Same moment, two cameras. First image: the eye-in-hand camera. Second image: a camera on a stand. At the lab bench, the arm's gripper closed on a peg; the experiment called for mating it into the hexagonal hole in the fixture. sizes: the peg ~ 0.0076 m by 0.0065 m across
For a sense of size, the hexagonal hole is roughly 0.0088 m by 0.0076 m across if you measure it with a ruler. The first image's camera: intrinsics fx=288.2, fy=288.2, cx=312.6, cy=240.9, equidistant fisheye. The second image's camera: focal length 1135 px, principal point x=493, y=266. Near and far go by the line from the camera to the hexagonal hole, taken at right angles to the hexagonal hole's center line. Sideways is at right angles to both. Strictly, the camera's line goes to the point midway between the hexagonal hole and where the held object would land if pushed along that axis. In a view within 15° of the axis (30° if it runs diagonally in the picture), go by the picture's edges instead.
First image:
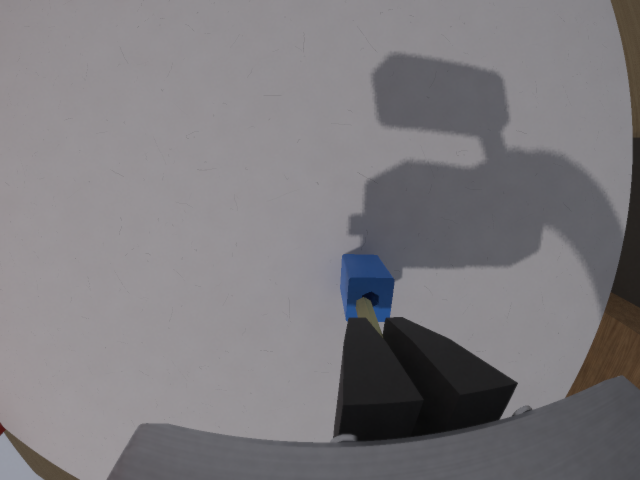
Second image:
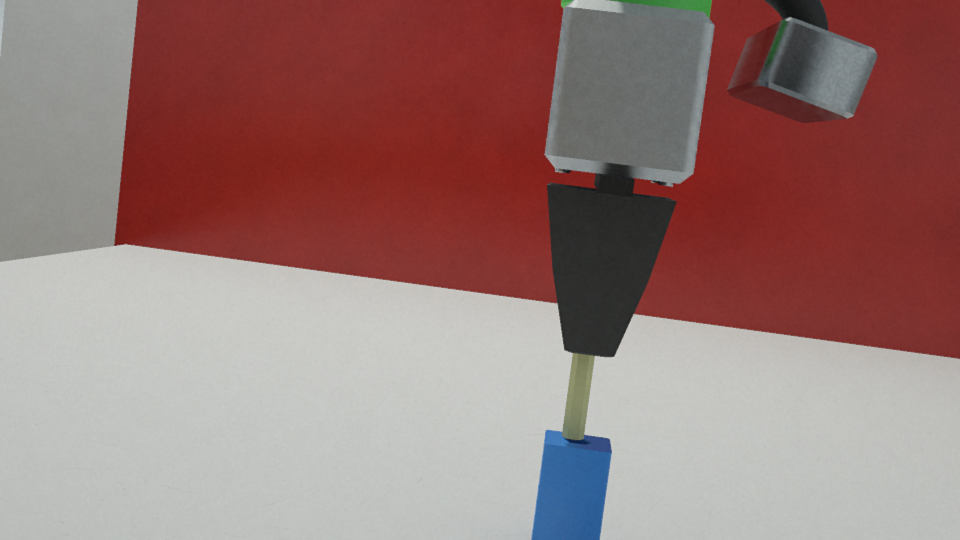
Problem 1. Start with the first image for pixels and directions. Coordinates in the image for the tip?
x=363, y=304
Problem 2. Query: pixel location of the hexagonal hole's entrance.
x=370, y=300
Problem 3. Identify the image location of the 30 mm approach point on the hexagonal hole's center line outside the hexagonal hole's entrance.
x=383, y=335
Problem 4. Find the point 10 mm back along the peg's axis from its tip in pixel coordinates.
x=366, y=314
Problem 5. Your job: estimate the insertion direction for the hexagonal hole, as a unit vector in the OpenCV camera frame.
[0.02, -0.23, 0.97]
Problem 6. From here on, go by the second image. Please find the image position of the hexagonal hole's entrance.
x=577, y=440
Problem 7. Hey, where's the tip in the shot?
x=572, y=437
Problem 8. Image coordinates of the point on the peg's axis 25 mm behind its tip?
x=582, y=365
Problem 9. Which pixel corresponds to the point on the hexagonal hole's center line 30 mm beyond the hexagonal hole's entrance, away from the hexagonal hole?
x=589, y=353
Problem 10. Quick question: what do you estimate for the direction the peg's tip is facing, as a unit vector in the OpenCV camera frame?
[-0.13, 0.99, 0.07]
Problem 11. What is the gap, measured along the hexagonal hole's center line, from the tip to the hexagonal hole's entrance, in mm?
0.2 mm
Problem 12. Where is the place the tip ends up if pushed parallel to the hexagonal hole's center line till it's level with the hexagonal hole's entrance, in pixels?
x=572, y=438
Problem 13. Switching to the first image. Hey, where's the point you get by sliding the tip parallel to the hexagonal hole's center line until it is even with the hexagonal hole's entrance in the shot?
x=363, y=304
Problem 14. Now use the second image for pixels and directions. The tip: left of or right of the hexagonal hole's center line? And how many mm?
left, 1.9 mm
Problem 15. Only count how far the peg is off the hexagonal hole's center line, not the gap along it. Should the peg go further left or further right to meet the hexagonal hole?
right
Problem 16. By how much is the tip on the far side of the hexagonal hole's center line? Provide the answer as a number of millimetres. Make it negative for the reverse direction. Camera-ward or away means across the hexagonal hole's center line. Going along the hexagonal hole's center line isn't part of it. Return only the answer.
3.0
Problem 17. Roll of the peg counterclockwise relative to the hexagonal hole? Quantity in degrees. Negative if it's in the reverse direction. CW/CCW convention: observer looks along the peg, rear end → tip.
0
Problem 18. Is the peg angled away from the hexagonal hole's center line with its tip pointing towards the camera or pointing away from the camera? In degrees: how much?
towards, 1°
